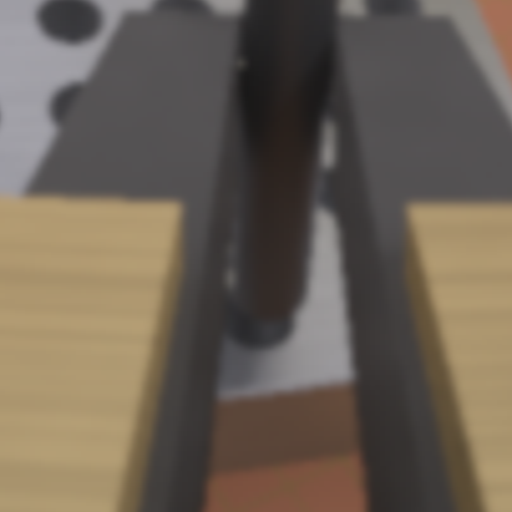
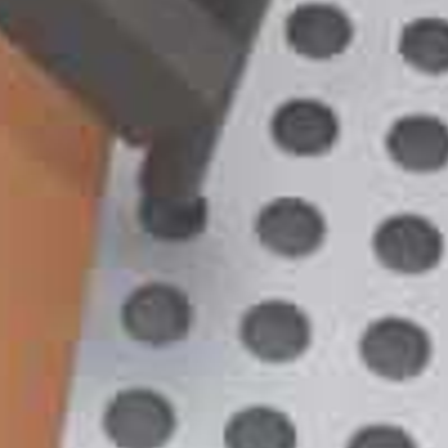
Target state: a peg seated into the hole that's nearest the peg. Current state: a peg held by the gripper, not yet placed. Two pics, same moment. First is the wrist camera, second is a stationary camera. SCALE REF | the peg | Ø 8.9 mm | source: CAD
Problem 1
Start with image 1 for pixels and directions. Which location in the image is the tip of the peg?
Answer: (269, 290)
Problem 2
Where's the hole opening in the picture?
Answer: (257, 314)
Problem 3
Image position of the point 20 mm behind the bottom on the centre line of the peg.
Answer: (278, 172)
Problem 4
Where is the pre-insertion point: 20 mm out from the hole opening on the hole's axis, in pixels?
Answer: (291, 225)
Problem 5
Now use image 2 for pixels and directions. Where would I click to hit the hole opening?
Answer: (173, 211)
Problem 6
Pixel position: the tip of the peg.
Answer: (168, 181)
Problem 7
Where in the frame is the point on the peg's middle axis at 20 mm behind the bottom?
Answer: (199, 95)
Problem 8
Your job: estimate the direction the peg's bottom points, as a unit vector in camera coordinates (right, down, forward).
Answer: [-0.16, 0.54, 0.83]
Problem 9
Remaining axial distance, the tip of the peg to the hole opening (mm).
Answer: 7.7 mm
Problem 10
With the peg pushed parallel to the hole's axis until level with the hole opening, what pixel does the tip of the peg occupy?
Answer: (166, 209)
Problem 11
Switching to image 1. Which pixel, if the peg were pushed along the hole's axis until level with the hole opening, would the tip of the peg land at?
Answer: (257, 321)
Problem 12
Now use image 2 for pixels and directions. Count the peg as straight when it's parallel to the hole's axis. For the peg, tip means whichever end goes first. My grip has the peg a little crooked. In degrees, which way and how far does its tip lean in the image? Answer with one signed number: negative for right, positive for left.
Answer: 9°
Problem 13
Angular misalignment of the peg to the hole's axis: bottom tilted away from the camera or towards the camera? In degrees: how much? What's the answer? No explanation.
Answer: 5° towards
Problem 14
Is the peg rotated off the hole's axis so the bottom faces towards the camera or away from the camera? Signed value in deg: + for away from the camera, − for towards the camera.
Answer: -5
